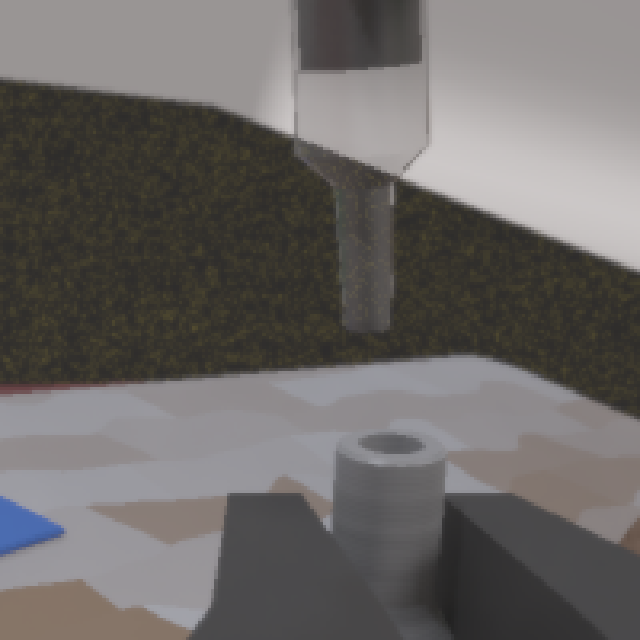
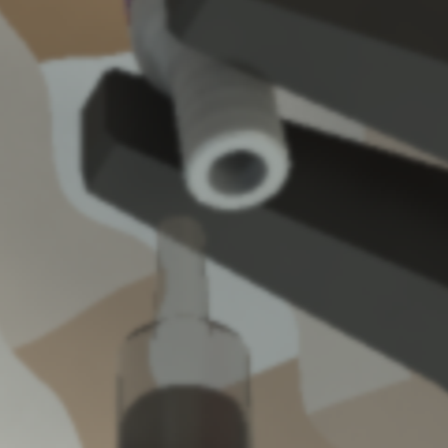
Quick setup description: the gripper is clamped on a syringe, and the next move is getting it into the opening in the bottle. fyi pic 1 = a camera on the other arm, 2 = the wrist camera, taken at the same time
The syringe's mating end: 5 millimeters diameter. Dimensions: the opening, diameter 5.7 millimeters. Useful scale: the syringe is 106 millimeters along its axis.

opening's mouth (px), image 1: [391, 444]
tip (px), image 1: [367, 327]
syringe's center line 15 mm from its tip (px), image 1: [362, 154]
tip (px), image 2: [179, 231]
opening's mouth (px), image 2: [237, 173]
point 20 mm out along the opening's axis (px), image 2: [263, 325]
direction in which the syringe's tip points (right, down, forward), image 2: [0.09, -0.79, 0.61]
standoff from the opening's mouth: 9 mm
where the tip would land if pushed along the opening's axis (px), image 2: [171, 167]
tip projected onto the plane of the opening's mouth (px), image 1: [361, 422]

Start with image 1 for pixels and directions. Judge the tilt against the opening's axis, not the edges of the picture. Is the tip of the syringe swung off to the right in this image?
Yes.

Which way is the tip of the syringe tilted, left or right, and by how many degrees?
Right, 5 degrees

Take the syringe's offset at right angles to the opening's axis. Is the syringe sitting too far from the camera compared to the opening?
Yes

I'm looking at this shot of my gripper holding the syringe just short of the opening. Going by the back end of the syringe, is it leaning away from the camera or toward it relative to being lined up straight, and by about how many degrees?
Away from the camera, 2°

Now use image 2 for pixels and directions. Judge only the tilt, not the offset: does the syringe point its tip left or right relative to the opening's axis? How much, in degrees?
5° right

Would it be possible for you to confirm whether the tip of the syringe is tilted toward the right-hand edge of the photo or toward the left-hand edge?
It is tilted toward the right-hand edge.

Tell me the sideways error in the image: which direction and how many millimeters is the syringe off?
Left, 6 mm
